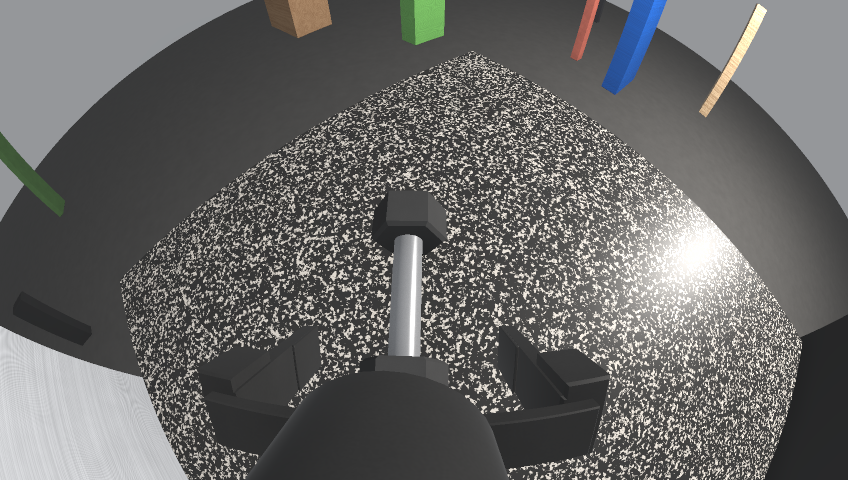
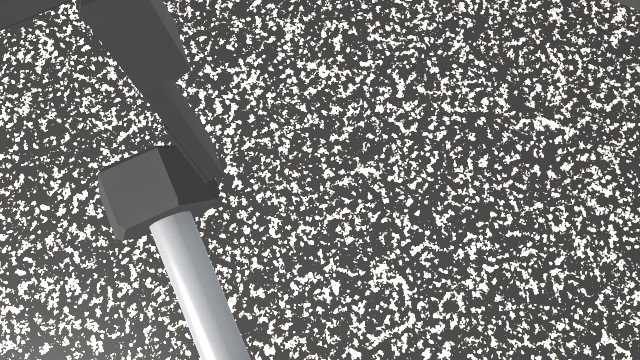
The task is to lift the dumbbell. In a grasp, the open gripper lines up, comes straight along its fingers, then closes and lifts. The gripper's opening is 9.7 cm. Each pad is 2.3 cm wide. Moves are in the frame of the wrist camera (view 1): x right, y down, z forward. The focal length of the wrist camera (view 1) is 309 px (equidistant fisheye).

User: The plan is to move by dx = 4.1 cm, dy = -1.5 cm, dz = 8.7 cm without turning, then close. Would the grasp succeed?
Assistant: No.

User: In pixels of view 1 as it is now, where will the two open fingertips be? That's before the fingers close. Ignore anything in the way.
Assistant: (404, 293) and (522, 290)

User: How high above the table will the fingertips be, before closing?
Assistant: 2.7 cm

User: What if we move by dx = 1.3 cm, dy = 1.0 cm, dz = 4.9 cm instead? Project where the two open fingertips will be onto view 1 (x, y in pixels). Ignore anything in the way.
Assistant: (360, 337) and (499, 335)

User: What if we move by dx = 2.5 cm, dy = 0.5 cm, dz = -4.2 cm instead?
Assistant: (345, 391) and (572, 381)

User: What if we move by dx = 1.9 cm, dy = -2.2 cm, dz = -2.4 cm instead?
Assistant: (339, 319) and (551, 315)

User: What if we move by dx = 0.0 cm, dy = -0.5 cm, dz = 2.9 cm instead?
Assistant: (333, 323) and (487, 323)

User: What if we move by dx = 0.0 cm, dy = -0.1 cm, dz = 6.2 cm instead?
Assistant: (346, 316) and (478, 316)

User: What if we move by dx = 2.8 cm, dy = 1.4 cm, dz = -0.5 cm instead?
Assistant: (368, 376) and (547, 369)

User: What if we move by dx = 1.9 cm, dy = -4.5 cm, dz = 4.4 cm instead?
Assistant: (365, 259) and (511, 258)

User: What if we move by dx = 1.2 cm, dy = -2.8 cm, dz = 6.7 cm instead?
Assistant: (362, 280) and (494, 278)
